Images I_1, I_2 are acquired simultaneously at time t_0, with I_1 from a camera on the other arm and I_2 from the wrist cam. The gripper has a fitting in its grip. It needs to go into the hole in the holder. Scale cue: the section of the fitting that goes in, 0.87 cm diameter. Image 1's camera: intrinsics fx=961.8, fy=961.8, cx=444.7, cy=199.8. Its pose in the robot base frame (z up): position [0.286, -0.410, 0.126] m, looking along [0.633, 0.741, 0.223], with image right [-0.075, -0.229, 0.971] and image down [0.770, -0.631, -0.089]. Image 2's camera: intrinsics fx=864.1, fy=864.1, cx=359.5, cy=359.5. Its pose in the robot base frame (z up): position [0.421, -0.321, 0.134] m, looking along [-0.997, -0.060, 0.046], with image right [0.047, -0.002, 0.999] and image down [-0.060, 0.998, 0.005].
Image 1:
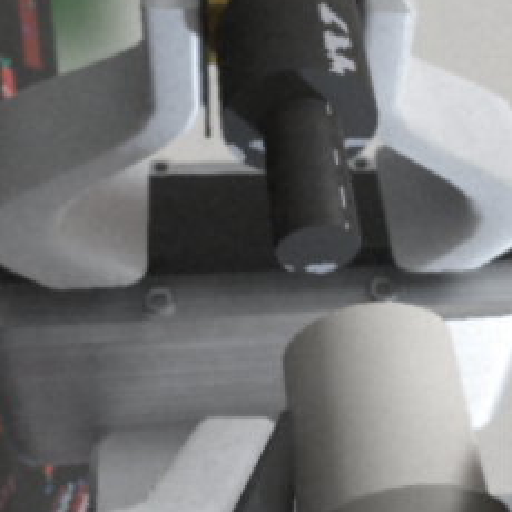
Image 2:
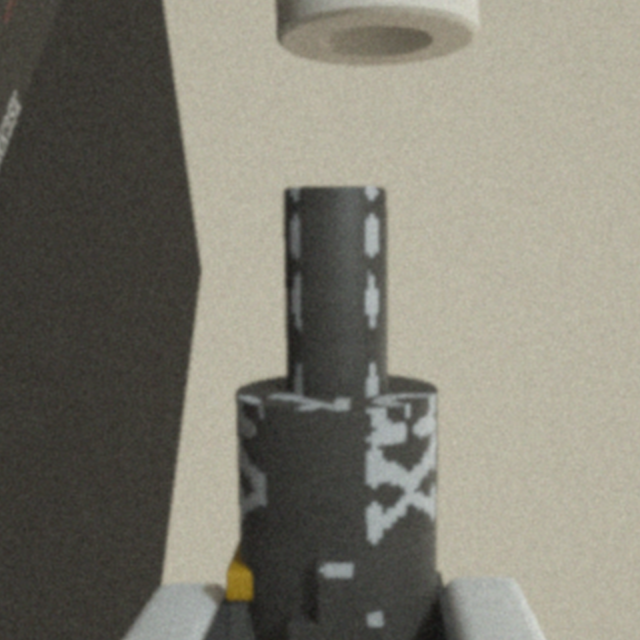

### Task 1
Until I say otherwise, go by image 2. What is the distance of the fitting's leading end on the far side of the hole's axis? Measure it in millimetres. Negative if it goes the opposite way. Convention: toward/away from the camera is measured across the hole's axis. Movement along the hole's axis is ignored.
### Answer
1

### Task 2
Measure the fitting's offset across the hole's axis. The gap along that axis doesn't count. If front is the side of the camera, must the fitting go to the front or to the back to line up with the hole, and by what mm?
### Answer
To the front, 1 mm.

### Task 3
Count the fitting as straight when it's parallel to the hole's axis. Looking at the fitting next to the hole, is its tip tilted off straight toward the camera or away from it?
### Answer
Its tip is tilted off toward the camera.

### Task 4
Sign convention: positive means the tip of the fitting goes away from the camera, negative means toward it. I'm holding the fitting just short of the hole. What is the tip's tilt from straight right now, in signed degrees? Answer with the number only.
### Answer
-4
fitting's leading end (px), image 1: x=318, y=250
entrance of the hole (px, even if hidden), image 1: x=368, y=350
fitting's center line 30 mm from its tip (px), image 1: x=290, y=43
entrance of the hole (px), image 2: x=377, y=42
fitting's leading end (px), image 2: x=334, y=187
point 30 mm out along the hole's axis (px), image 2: x=385, y=414
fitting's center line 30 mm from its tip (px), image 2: x=338, y=535
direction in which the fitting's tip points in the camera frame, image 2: [-0.01, -0.99, -0.15]
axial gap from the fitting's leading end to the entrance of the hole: 11 mm
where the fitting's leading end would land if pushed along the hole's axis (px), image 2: x=331, y=48
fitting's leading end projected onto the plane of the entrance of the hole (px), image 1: x=330, y=344

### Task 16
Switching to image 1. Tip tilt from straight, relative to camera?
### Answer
4° away from the camera.

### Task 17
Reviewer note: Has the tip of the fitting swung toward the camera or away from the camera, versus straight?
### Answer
The tip has swung 4° away from the camera.
